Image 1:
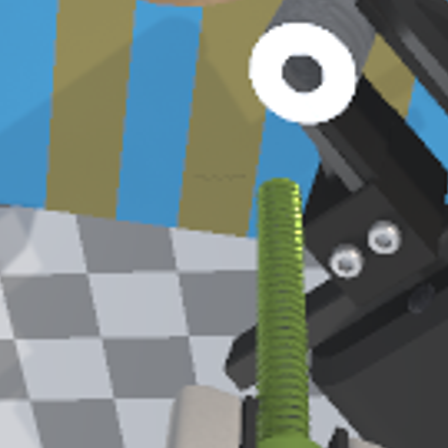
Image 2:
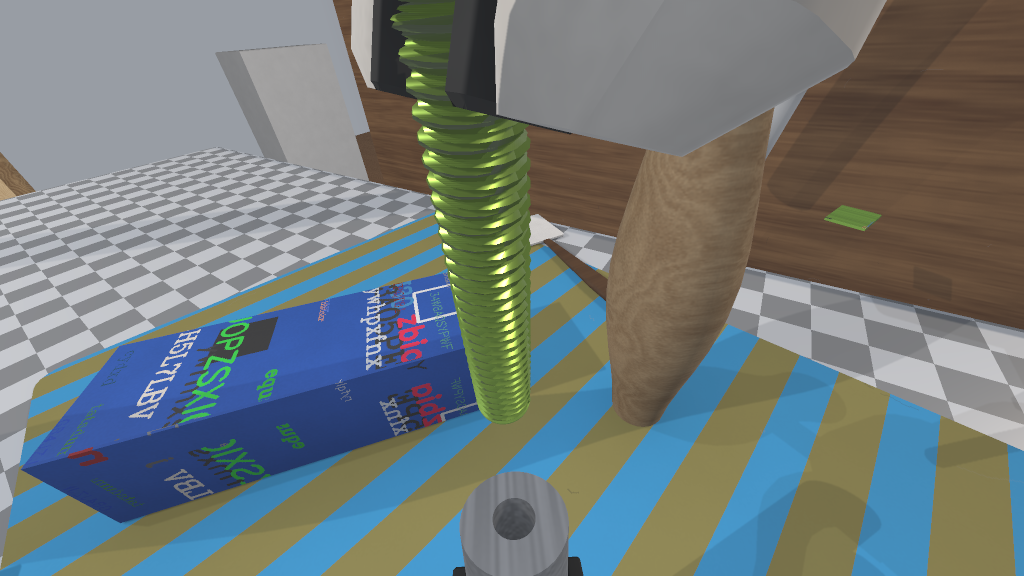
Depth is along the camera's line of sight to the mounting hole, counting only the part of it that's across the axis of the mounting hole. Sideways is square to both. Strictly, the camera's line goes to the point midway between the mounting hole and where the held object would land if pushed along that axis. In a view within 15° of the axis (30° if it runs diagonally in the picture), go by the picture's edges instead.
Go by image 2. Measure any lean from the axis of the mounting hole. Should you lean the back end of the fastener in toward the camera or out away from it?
away
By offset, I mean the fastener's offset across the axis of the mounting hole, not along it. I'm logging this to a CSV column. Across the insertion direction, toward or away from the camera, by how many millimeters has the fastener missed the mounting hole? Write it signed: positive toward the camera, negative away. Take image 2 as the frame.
4.6
